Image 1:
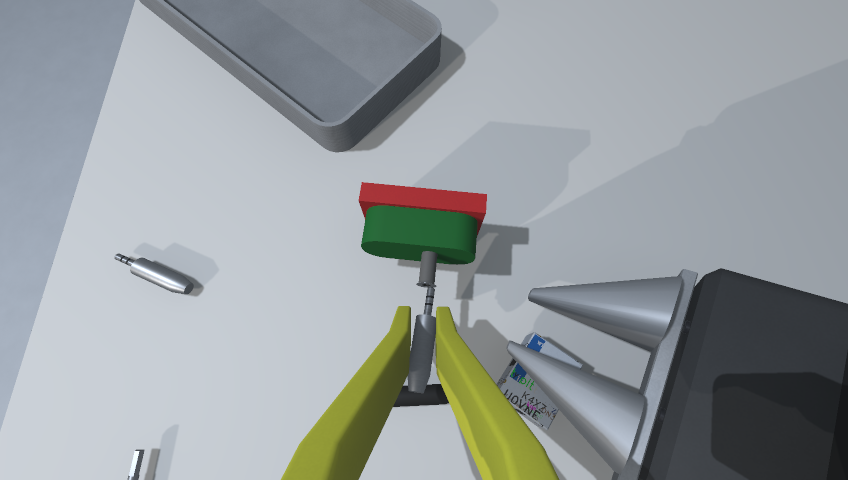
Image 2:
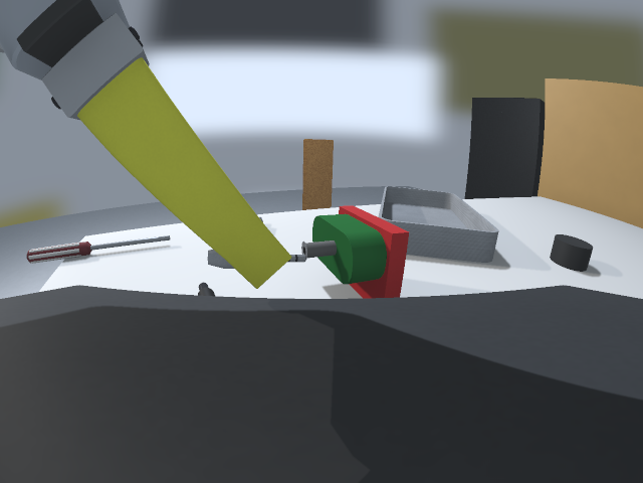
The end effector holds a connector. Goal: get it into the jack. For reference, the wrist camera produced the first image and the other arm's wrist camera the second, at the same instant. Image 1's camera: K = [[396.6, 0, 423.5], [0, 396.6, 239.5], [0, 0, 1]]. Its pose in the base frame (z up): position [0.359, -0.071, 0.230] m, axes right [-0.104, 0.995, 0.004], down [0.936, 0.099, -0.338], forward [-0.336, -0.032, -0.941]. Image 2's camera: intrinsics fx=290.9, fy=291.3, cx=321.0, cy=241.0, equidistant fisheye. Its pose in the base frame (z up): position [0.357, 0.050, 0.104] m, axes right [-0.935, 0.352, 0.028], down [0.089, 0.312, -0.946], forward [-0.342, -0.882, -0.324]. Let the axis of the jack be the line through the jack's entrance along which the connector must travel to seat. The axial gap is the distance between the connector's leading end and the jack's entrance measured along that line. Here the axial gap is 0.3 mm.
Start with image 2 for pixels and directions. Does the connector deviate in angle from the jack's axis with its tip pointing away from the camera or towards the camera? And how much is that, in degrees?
towards, 0.1°

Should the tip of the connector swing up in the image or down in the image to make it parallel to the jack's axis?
up

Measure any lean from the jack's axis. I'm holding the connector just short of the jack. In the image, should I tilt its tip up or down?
Up

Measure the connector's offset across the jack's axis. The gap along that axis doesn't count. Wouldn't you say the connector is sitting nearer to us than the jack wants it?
Yes
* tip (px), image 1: (431, 287)
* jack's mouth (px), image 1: (426, 285)
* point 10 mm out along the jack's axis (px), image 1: (424, 307)
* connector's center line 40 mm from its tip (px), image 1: (417, 378)
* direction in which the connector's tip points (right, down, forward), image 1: [0.15, -0.89, 0.43]
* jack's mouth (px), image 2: (304, 250)
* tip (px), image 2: (305, 258)
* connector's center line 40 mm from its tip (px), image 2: (219, 257)
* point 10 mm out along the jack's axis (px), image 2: (284, 252)
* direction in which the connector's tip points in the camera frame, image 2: [0.94, 0.02, 0.33]
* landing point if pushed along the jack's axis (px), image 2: (306, 258)
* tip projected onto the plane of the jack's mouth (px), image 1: (431, 287)
